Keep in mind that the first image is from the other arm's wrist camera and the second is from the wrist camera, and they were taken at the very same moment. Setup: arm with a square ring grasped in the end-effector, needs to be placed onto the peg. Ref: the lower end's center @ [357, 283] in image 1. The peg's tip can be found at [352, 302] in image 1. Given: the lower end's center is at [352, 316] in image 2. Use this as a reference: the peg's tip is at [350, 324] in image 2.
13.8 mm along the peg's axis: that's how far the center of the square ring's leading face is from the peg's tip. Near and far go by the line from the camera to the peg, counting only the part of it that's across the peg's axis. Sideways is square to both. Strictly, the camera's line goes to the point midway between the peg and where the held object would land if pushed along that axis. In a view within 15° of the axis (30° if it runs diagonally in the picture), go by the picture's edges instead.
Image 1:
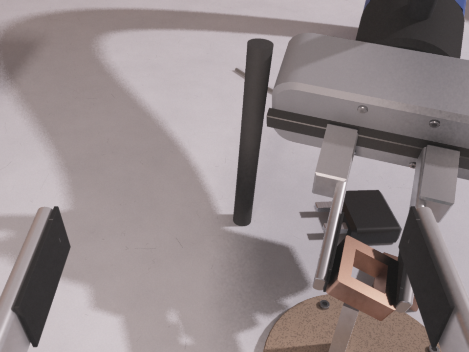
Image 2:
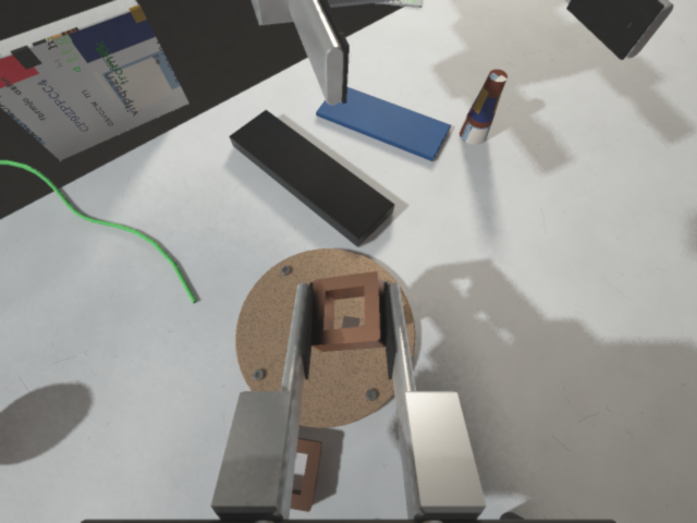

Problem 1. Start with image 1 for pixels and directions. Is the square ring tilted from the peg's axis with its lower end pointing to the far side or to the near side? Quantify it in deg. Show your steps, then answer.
Lower end at [357, 283]
10 mm back along its center line: [369, 271]
If it were straight, that would be at [362, 268]
The difference has a component of 0.3 px to the near side
At about 1.57 px/mm, that's 0.3 / 1.57 = 0.2 mm
Its tail end leans asin(0.2 / 10) = 1° that way, so its lower end points to the far side
Final answer: Far side, 1 degree

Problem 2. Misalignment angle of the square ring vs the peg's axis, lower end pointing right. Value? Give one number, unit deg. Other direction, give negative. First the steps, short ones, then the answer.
Lower end at [357, 283]
10 mm back along its center line: [369, 271]
If it were straight, that would be at [362, 268]
The difference has a component of 7.6 px right
At about 2.35 px/mm, that's 7.6 / 2.35 = 3.2 mm
Its tail end leans asin(3.2 / 10) = 19° that way, so its lower end points left
Final answer: -19

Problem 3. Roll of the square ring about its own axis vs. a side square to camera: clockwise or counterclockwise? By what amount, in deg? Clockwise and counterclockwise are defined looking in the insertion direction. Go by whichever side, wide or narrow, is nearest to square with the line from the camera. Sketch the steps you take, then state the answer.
Across its lower end, its midline runs from [330, 269] to [384, 297]
Square to the camera, that would run from [335, 260] to [380, 306]
So it's rolled about 26° counterclockwise
Final answer: Counterclockwise, 26 degrees

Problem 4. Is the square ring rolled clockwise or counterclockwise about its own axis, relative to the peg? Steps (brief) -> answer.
Across its lower end, its midline runs from [330, 269] to [384, 297]
Matched to the peg, that would run from [331, 265] to [383, 301]
So it's rolled about 9° counterclockwise
Final answer: Counterclockwise
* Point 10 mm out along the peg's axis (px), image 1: [357, 288]
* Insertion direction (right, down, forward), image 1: [-0.07, 0.80, 0.60]
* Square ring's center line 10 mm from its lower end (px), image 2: [344, 308]
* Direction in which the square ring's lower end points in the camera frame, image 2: [0.32, 0.45, 0.84]
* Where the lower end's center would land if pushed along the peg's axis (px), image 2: [352, 324]
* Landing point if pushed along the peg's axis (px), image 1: [351, 302]

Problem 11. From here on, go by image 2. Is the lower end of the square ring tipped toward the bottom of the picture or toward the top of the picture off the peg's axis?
Down
